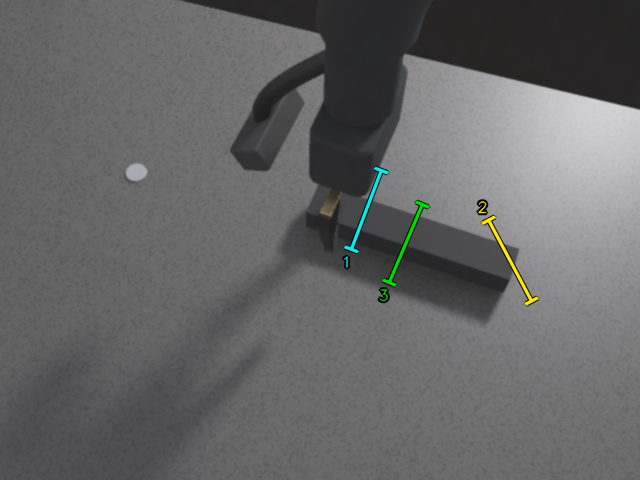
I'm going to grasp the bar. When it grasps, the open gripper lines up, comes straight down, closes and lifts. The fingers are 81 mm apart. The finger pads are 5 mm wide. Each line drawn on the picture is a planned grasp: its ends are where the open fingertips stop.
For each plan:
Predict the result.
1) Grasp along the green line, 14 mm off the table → It's held firmly, and lifts cleanly.
